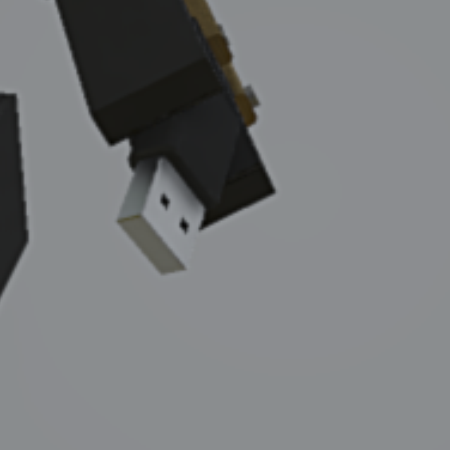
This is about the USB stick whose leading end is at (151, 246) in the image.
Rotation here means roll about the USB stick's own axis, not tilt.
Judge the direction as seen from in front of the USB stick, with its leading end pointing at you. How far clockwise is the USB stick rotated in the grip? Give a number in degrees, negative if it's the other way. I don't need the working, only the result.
-8
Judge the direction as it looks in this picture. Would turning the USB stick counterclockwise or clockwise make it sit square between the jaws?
Clockwise
